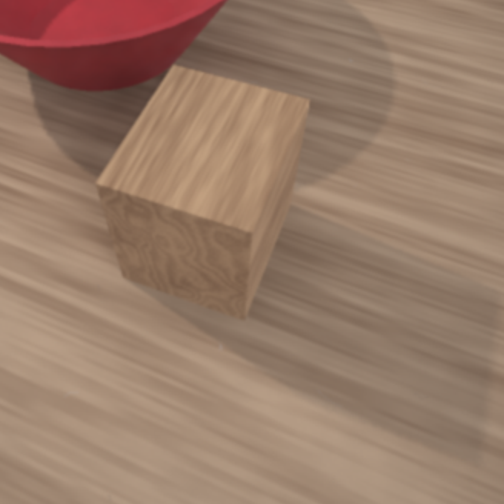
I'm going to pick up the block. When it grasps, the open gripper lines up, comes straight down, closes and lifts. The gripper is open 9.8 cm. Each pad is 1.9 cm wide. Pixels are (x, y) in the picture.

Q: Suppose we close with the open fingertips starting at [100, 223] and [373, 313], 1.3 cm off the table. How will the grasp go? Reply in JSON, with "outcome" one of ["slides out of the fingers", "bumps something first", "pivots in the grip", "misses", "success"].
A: {"outcome": "success"}
